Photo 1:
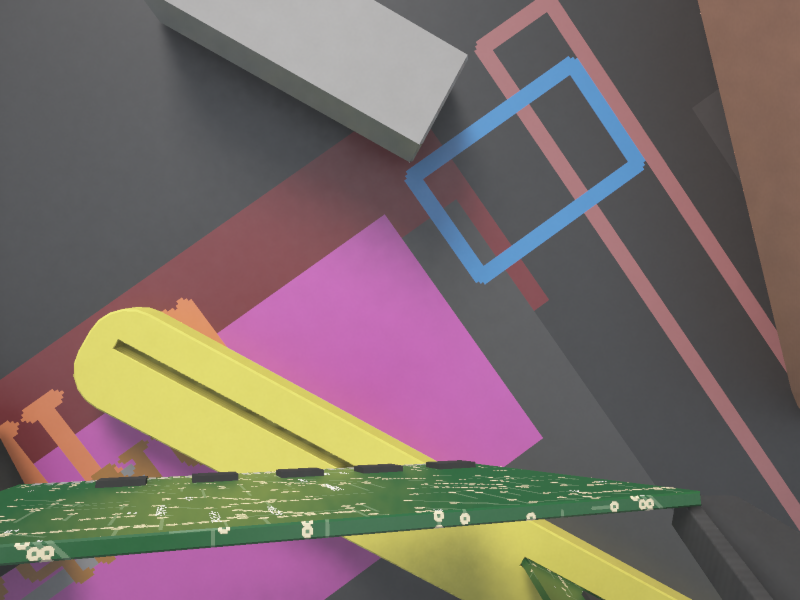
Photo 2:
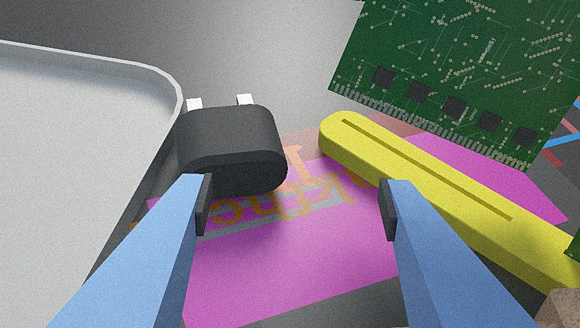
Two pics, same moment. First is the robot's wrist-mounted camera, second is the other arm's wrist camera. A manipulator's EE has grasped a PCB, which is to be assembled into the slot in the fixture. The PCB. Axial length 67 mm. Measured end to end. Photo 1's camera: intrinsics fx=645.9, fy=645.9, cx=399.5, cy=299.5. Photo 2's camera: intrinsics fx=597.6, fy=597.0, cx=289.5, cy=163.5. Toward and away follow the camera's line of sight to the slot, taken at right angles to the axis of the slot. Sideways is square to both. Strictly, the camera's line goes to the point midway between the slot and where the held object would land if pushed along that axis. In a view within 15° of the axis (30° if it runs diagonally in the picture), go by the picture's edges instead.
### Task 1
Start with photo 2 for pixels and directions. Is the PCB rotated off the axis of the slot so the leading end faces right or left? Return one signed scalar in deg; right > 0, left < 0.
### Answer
-13
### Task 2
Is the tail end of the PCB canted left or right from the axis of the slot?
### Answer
right
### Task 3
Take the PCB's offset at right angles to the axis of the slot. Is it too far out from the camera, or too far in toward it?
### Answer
Too far in toward the camera, 3.0 mm.
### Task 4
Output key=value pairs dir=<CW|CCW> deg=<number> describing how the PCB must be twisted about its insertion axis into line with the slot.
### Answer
dir=CW deg=29
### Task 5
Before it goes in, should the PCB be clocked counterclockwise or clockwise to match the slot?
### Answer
clockwise
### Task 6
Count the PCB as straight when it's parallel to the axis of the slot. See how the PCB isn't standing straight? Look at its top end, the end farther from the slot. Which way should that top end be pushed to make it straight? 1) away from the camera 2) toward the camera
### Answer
2
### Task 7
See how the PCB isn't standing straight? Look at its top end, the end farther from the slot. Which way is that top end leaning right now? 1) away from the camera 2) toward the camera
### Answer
1
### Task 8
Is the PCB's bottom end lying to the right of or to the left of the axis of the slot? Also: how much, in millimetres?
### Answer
1.4 mm left
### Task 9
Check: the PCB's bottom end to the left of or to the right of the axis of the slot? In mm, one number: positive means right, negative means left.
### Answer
-1.4
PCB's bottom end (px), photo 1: [263, 476]
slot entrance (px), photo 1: [283, 434]
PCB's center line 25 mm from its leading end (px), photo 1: [283, 487]
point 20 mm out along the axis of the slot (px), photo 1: [273, 459]
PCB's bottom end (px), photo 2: [426, 130]
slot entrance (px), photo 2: [420, 165]
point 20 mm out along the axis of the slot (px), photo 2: [430, 127]
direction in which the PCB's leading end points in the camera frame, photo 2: [-0.33, 0.78, 0.53]
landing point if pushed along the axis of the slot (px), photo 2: [415, 169]
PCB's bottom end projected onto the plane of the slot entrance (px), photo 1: [275, 447]
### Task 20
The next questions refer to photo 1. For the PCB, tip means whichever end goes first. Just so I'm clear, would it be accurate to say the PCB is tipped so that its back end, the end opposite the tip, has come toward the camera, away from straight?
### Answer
Yes
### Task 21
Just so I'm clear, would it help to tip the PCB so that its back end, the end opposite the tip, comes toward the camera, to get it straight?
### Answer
No
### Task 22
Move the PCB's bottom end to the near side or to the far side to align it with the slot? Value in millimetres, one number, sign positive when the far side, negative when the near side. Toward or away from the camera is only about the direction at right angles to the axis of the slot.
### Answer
-3.3
